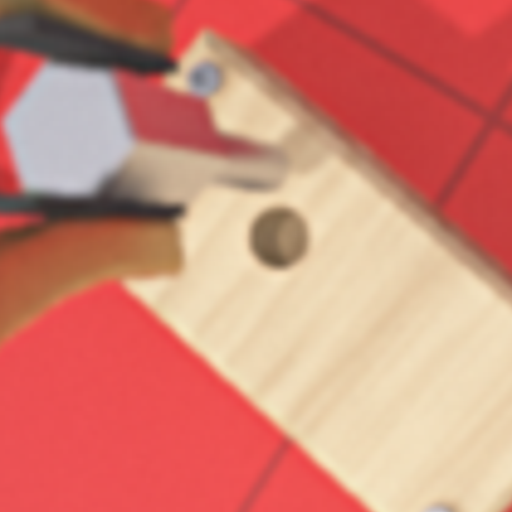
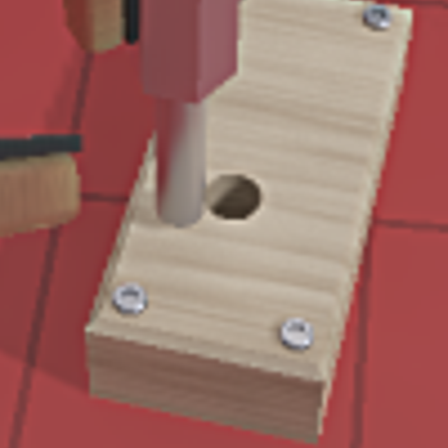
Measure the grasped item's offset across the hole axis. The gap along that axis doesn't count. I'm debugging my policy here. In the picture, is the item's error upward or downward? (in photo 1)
Upward
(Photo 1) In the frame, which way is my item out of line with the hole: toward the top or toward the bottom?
top
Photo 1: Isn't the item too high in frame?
Yes
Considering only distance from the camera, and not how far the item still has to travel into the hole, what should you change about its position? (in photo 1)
Move it closer to the camera
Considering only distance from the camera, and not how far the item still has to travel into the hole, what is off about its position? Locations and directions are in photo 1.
It is too far from the camera
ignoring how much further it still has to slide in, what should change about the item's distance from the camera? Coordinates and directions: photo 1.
make it closer
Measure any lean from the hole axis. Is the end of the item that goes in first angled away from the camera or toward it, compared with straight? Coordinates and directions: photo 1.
toward
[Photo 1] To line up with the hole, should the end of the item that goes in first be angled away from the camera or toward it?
away
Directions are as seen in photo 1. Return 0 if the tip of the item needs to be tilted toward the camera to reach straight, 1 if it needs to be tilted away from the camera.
1
